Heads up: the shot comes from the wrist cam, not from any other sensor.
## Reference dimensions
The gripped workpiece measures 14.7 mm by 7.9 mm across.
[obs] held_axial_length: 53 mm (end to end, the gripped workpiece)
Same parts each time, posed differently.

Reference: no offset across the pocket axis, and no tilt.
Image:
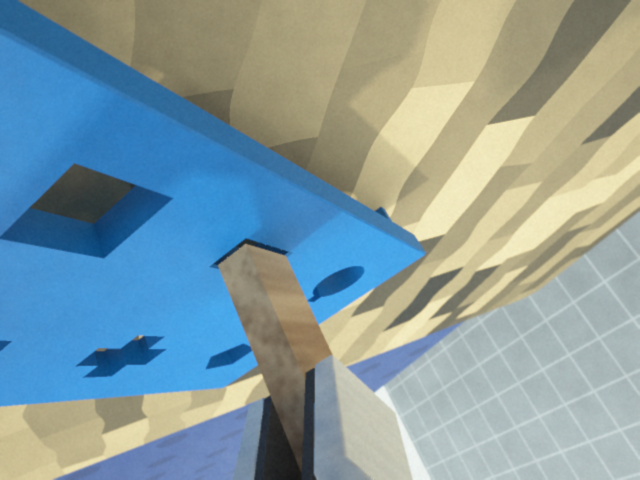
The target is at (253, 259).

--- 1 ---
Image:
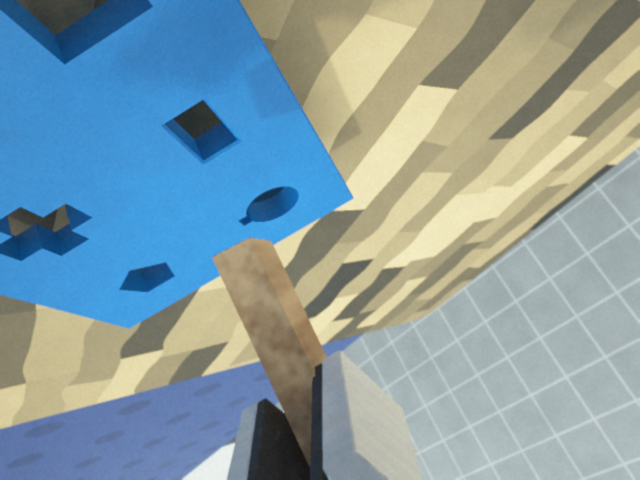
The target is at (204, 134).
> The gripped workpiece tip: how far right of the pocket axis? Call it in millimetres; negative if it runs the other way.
-2.0

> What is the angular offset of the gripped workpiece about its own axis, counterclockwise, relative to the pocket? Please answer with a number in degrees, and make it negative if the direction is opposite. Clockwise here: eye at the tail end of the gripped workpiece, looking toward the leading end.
1

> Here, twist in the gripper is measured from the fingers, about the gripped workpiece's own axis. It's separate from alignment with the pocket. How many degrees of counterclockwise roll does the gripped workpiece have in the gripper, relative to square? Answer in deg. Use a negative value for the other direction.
-12
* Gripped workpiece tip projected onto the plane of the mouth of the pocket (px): (195, 138)
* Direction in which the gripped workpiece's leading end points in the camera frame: [-0.44, -0.89, 0.09]
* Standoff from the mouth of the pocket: 28.9 mm

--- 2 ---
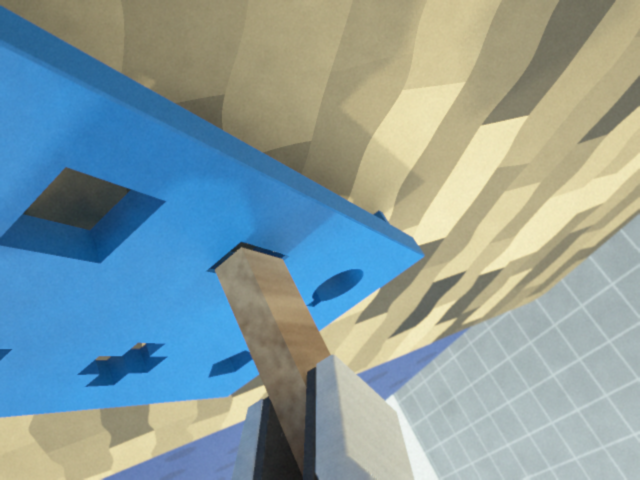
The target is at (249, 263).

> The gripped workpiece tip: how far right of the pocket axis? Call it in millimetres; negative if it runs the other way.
0.0

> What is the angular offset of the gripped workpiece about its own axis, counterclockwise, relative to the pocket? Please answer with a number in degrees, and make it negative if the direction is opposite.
0

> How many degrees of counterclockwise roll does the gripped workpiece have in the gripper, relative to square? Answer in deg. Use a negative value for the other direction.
1
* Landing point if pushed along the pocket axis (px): (249, 263)
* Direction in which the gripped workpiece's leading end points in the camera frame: [-0.43, -0.79, 0.43]
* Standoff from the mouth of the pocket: 0.2 mm

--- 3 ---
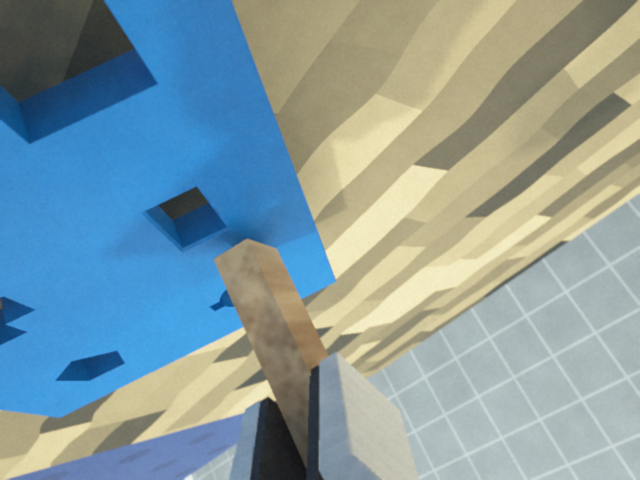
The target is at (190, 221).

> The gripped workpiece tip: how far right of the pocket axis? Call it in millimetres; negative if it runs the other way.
7.5

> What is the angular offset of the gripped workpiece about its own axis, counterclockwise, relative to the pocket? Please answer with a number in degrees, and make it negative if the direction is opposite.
14

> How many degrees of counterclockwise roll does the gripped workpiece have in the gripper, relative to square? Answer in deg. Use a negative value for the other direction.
-9
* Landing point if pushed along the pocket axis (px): (241, 241)
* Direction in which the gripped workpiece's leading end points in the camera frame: [-0.44, -0.86, 0.25]
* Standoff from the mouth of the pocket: 2.8 mm

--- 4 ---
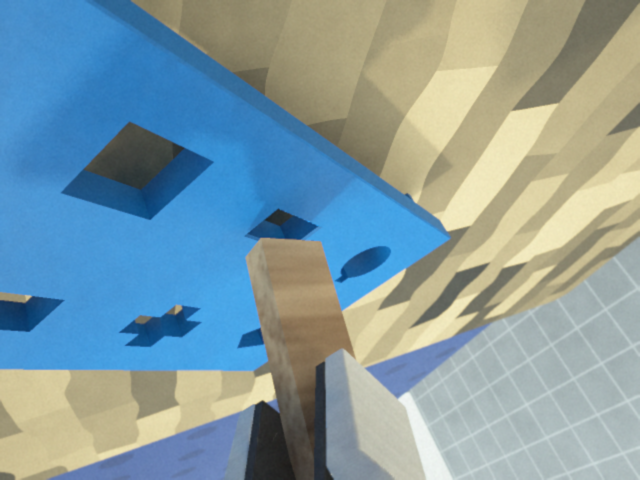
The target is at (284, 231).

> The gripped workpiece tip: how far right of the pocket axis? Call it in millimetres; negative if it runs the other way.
-1.8

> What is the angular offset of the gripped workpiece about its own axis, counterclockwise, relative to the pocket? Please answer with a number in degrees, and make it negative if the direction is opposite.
24

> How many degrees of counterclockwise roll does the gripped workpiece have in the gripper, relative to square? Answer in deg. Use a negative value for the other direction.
26
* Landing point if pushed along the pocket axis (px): (274, 227)
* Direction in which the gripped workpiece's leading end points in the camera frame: [-0.26, -0.86, 0.43]
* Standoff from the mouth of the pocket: 5.9 mm

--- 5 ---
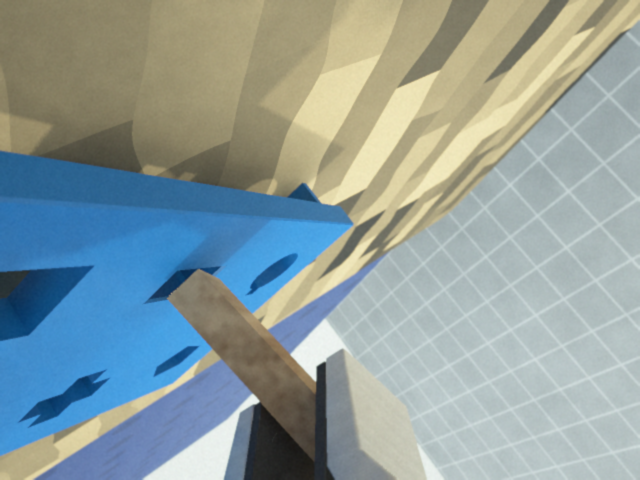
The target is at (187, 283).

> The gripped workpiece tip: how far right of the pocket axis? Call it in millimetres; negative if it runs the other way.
0.8

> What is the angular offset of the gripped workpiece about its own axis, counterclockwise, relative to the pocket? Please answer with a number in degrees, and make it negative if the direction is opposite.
-21

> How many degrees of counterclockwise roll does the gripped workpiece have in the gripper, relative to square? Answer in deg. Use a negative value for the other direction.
-22
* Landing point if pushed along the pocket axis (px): (188, 278)
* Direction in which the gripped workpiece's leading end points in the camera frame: [-0.70, -0.70, 0.18]
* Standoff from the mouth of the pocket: 2.3 mm

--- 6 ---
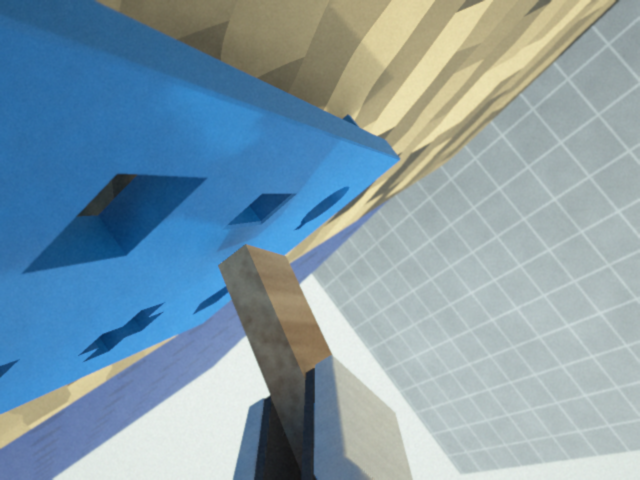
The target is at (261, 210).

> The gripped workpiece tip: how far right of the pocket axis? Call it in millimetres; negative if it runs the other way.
-7.3

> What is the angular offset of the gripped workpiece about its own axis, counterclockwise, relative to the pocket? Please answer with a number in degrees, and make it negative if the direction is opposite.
0

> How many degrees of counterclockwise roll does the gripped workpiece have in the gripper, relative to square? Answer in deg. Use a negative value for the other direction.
0
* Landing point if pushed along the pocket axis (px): (240, 242)
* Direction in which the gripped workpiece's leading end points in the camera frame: [-0.42, -0.82, 0.40]
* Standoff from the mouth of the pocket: 4.9 mm

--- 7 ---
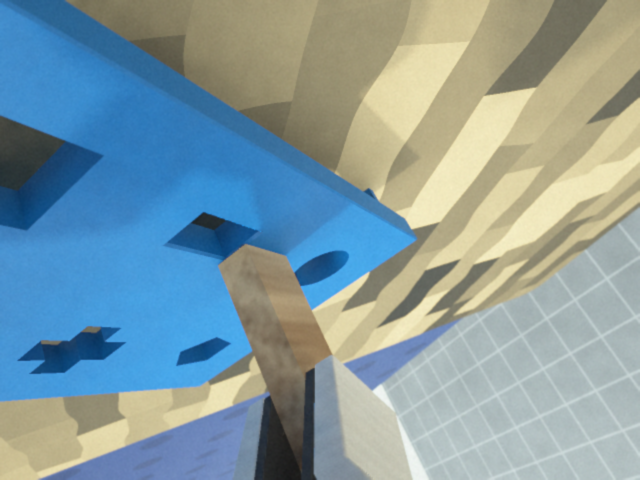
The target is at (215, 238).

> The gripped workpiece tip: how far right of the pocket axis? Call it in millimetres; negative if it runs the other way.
5.1

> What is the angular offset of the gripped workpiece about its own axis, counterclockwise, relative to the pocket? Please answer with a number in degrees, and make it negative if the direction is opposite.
0

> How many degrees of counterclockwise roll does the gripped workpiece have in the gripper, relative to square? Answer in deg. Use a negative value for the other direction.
0
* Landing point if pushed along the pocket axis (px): (253, 259)
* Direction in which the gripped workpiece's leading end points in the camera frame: [-0.42, -0.82, 0.40]
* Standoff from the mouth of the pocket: 0.1 mm
